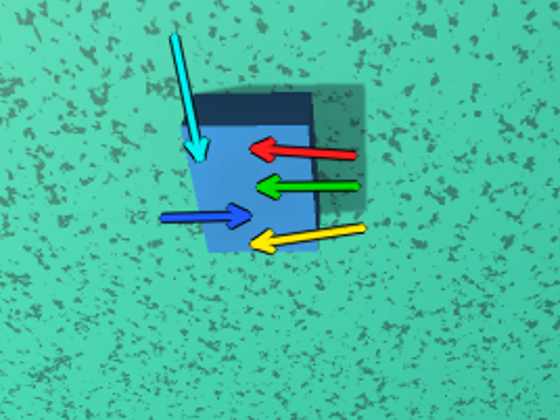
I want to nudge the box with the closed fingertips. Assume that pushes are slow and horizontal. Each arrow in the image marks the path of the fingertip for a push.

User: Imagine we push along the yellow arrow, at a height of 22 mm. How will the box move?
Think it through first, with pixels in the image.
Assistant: The push goes from (362, 227) to (254, 244).
In the image, it goes mostly left.
The center of mass is at (258, 175). Projected to the push's height, it's at (256, 183).
The push's line passes below the center of mass.
Pushing left, below the center of mass, turns it clockwise.
Answer: It slides, and turns clockwise by about 40° (seen from above).
